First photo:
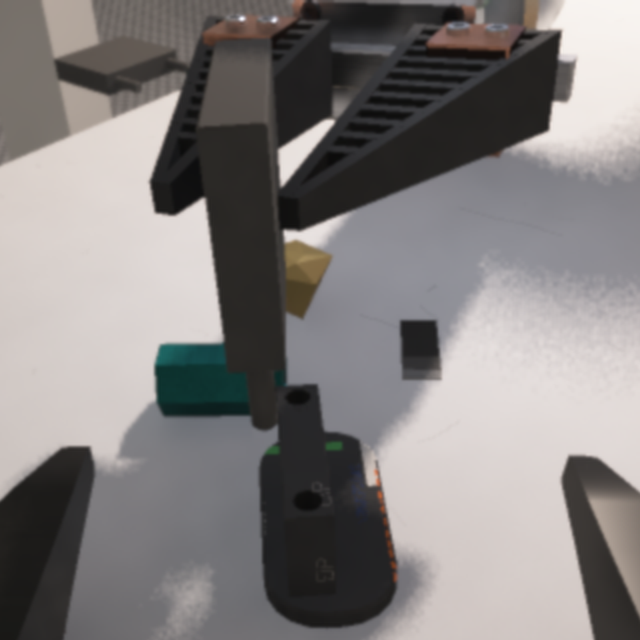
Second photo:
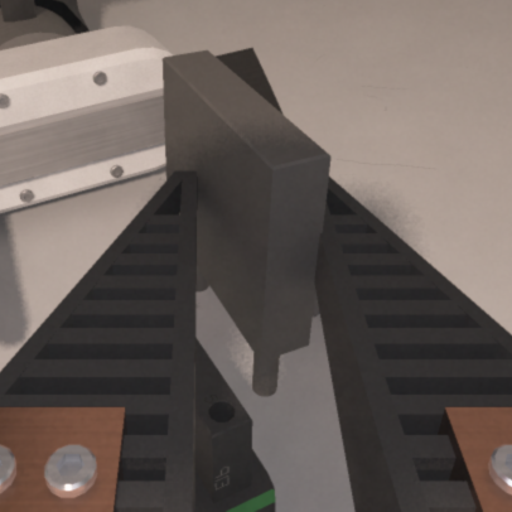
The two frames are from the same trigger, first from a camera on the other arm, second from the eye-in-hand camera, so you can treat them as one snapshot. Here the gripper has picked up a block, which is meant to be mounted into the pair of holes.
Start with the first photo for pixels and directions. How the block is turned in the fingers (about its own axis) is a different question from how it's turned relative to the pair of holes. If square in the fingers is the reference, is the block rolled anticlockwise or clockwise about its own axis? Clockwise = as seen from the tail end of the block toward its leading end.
anticlockwise
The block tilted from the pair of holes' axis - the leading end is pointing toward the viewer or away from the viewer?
toward
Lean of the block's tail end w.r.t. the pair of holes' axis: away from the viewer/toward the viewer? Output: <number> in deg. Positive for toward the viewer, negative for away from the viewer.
-2
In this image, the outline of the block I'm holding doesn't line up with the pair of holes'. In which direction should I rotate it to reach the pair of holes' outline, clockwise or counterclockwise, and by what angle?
Counterclockwise, 2°.
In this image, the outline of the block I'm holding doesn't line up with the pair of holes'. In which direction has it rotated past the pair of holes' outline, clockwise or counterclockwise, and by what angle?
Clockwise, 2°.
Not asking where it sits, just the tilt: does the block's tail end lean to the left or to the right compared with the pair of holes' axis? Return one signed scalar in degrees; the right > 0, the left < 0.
-1
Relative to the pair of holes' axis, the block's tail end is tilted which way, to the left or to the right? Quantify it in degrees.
left, 1°
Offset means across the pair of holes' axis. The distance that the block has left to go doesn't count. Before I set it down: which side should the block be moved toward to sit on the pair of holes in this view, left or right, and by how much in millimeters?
Right, 6 millimeters
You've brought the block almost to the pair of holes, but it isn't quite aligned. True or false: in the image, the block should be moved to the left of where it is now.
False
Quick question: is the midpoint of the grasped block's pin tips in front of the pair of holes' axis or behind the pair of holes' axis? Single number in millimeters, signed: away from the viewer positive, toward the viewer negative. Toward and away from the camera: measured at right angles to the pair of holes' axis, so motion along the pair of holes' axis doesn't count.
8
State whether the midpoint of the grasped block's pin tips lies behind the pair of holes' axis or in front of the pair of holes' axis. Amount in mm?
behind, 8 mm
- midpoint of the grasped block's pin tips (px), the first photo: (266, 375)
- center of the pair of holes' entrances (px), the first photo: (302, 445)
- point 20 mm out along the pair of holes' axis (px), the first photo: (298, 363)
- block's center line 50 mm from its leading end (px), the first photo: (241, 118)
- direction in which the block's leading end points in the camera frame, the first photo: [0.06, 0.75, 0.66]
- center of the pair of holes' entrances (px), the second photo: (189, 360)
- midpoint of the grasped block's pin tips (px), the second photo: (228, 333)
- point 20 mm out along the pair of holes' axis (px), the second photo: (185, 293)
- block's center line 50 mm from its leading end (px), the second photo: (234, 130)
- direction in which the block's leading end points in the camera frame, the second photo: [0.00, 0.85, 0.53]
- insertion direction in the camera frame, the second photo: [0.03, 0.86, 0.51]
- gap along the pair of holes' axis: 12 mm
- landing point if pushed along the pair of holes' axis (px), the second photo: (229, 373)
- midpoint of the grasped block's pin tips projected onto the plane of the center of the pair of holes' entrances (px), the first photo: (269, 423)
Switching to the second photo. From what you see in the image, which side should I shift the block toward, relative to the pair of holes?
The left
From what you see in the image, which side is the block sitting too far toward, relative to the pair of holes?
The right
